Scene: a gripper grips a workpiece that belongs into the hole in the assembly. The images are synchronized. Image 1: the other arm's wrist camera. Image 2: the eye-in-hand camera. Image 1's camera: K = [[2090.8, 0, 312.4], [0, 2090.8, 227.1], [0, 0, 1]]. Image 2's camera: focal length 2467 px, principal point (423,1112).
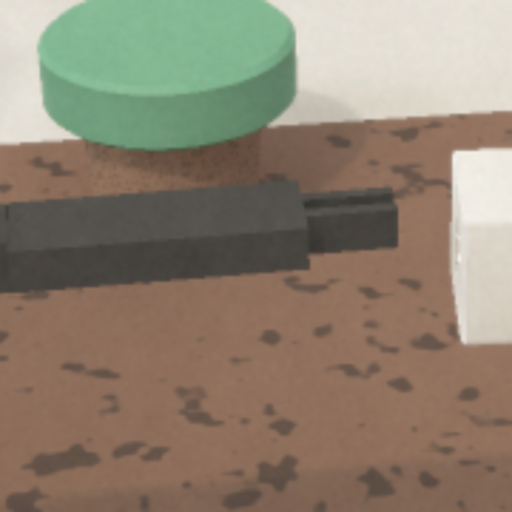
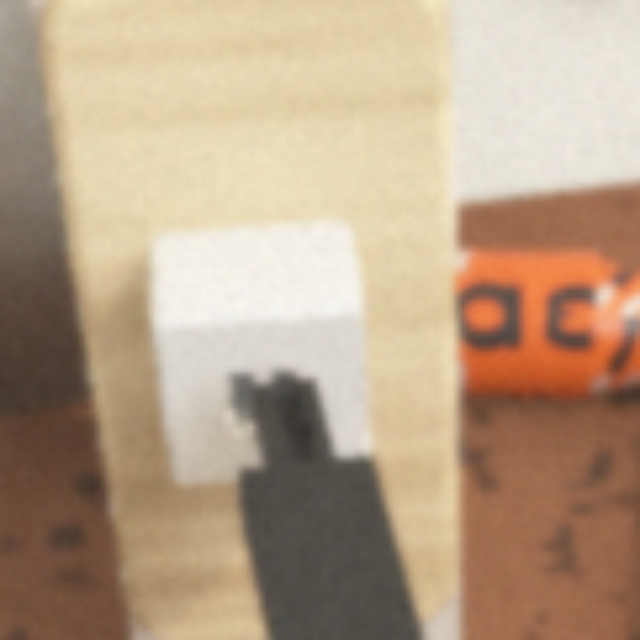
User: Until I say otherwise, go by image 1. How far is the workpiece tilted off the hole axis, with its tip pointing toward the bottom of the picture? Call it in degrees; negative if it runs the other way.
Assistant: -3
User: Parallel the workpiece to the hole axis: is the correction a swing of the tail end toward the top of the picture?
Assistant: yes
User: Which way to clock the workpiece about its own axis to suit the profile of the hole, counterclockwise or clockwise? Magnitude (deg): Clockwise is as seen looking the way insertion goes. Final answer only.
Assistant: counterclockwise, 2°
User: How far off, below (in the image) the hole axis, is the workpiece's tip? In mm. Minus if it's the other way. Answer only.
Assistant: -3.0
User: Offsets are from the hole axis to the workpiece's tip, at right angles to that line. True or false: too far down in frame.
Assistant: False
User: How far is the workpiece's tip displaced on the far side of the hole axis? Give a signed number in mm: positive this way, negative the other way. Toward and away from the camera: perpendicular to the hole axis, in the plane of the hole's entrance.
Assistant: -3.1
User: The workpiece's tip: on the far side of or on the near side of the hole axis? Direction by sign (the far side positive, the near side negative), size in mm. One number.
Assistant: -3.1
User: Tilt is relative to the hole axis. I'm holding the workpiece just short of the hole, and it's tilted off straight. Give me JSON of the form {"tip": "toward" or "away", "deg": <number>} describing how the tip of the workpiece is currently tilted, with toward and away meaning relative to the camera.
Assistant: {"tip": "away", "deg": 5}
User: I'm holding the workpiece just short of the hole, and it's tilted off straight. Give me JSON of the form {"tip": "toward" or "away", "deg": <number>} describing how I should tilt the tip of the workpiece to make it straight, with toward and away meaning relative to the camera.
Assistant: {"tip": "toward", "deg": 5}
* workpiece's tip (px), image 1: (395,217)
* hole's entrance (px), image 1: (456,246)
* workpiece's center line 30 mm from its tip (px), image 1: (70,242)
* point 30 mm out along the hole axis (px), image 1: (138,256)
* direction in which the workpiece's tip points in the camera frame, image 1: [0.99, -0.08, 0.09]
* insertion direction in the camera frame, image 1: [1.00, -0.03, 0.00]
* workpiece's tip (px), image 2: (284,404)
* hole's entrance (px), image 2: (265,400)
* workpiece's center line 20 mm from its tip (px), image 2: (337,610)
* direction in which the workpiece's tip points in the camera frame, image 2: [-0.19, -0.80, 0.57]
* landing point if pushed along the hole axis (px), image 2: (279,348)
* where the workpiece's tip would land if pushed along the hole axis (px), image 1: (458,215)
